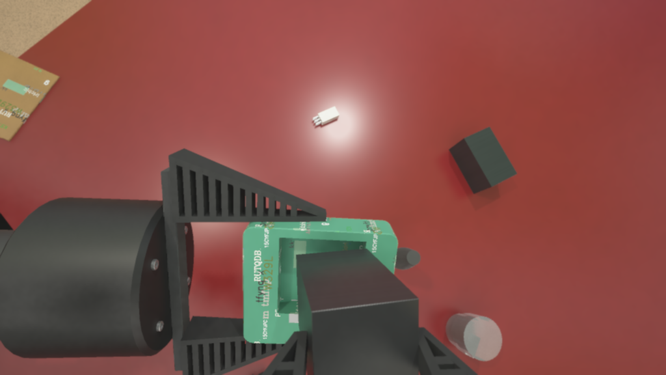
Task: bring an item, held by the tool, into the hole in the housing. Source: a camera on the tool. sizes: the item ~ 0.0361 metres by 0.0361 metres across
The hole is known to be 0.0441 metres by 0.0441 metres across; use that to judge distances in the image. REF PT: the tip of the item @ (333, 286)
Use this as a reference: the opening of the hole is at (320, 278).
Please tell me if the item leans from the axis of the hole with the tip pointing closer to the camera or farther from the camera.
Farther
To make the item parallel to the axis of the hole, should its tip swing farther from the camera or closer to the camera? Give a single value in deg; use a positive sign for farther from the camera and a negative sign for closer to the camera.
-9.8
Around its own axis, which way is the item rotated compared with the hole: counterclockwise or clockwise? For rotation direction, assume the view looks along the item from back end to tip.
Counterclockwise
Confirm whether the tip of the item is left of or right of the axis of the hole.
Right
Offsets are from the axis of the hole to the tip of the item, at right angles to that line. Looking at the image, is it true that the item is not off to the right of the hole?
No
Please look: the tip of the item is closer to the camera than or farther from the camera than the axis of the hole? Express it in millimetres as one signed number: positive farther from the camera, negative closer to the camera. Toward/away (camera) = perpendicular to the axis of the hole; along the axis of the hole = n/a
0.9
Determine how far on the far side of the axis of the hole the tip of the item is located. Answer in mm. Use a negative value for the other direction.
0.9
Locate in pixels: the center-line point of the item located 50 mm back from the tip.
(359, 340)
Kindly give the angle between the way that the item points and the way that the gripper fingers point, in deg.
13.7 deg
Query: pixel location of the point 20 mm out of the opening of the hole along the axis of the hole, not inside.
(320, 301)
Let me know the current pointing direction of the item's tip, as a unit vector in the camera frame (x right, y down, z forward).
[-0.21, -0.09, 0.97]
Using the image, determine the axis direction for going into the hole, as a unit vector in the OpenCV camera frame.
[-0.05, -0.27, 0.96]
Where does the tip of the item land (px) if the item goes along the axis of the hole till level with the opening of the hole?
(332, 279)
